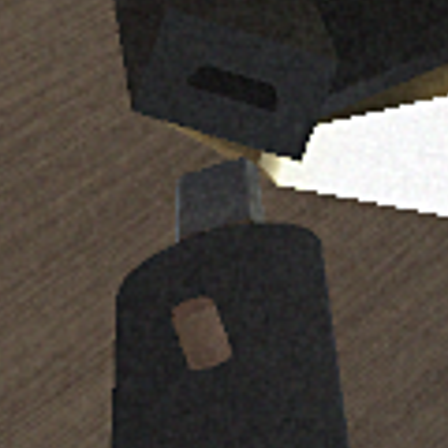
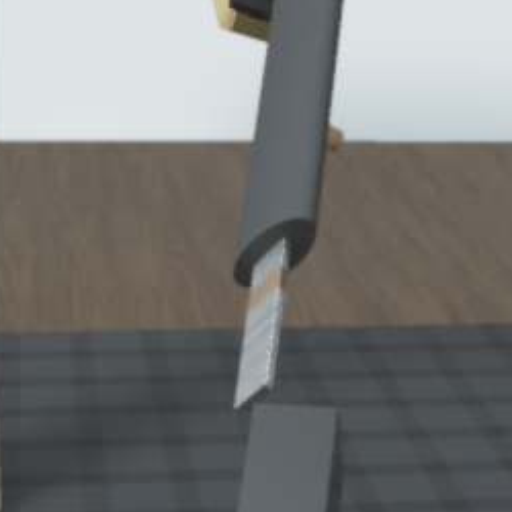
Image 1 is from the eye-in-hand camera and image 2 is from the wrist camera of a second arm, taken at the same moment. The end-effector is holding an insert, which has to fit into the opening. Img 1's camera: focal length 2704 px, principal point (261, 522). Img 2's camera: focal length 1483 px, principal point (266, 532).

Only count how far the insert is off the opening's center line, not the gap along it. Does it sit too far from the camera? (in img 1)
Yes.
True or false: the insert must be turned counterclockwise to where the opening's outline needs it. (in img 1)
False
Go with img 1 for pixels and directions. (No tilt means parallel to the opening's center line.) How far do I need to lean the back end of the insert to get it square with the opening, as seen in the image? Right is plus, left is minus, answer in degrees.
4°
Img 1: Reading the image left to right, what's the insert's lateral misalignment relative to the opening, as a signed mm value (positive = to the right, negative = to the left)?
-3 mm
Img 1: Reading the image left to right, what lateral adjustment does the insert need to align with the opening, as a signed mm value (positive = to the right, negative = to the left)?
+3 mm
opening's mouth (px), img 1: (235, 86)
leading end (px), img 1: (214, 173)
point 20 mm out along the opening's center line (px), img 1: (268, 204)
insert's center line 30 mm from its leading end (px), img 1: (224, 382)
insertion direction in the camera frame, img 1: [-0.10, -0.46, 0.88]
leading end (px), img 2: (254, 398)
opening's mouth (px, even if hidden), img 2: (300, 439)
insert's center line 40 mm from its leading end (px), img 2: (299, 59)
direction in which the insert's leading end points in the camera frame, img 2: [-0.11, 0.87, -0.48]
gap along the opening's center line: 4 mm
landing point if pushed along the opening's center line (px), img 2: (249, 436)
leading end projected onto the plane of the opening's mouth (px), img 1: (209, 152)
